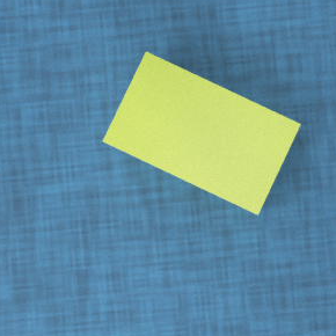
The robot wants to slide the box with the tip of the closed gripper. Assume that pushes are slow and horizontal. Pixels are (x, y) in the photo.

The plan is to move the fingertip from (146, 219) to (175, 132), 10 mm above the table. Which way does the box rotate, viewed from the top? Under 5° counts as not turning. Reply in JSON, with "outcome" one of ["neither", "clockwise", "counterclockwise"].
{"outcome": "clockwise"}
